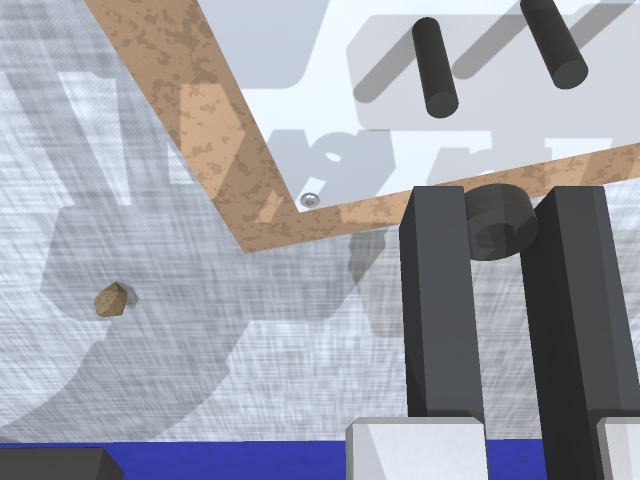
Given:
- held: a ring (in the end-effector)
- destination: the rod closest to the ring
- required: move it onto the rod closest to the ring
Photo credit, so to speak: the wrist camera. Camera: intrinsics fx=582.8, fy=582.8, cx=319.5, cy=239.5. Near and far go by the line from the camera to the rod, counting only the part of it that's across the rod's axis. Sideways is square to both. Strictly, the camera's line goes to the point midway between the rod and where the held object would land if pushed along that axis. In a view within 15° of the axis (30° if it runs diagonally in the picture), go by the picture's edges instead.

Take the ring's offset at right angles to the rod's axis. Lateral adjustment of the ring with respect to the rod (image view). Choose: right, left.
Left

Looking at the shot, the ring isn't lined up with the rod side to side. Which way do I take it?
Left

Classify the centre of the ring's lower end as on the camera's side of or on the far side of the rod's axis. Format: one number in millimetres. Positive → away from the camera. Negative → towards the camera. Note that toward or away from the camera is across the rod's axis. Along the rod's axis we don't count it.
5.5
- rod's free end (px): [442, 105]
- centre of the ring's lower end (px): [488, 210]
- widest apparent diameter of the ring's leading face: 85 px
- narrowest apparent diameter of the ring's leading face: 51 px
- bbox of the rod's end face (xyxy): [426, 92, 458, 118]
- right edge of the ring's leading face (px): [530, 200]
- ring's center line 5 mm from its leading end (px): [494, 231]
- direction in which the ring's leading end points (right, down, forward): [-0.03, -0.79, 0.62]
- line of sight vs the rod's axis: 38°
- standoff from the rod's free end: 26.7 mm
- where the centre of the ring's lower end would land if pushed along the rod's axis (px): [465, 120]
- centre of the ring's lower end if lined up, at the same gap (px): [462, 196]
